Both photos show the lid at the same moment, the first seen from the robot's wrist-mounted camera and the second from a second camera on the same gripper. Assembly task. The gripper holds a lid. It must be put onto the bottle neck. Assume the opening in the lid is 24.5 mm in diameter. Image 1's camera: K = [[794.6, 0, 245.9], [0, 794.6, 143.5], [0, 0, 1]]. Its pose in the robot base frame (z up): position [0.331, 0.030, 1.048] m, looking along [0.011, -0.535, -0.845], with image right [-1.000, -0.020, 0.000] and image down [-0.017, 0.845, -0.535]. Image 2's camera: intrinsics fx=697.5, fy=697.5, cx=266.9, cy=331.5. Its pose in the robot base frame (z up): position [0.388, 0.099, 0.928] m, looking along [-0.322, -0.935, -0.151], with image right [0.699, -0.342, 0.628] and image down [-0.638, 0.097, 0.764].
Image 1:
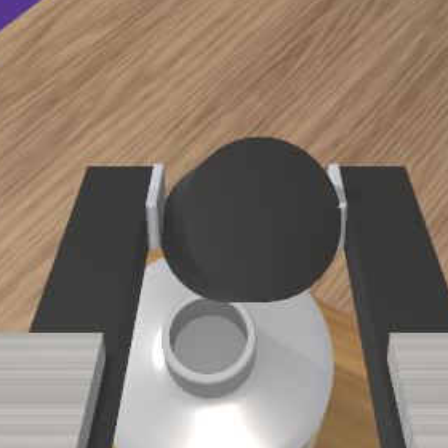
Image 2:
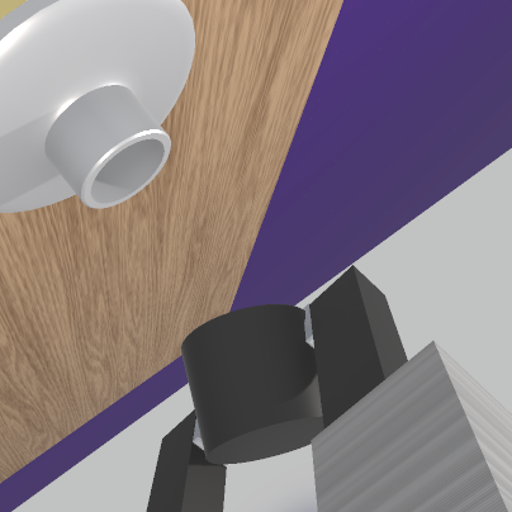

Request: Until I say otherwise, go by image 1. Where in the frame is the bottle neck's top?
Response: (208, 335)
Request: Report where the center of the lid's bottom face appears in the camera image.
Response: (229, 230)
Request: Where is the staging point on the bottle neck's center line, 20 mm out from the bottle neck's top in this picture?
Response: (204, 304)
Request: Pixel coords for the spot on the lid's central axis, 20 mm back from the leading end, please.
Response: (257, 220)
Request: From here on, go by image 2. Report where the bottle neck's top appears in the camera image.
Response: (128, 172)
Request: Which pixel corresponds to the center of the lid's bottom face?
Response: (245, 334)
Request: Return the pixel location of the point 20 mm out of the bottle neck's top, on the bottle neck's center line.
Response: (185, 241)
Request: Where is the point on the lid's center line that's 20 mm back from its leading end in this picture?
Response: (269, 421)
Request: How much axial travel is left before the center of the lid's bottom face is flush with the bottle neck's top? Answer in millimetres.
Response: 41.7 mm
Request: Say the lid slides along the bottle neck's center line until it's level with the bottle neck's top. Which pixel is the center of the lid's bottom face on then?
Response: (130, 193)
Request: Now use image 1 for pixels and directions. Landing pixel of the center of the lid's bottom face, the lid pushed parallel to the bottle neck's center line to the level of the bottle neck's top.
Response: (232, 305)
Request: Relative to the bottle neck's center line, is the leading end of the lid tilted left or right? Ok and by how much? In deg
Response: left, 14°
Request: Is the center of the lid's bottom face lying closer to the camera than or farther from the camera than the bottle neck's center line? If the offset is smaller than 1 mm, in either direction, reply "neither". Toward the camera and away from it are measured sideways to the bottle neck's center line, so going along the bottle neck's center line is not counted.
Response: farther
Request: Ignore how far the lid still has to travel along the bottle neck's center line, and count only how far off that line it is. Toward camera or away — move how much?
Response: 6.9 mm toward the camera.
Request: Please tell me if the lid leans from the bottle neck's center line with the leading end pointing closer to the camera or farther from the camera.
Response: farther
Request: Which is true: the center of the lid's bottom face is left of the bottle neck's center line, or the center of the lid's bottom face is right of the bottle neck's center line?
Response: right
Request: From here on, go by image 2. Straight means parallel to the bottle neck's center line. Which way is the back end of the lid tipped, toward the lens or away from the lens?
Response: Toward the lens
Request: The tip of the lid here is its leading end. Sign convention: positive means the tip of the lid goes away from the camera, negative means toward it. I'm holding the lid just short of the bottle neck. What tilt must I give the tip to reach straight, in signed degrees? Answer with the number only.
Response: -14
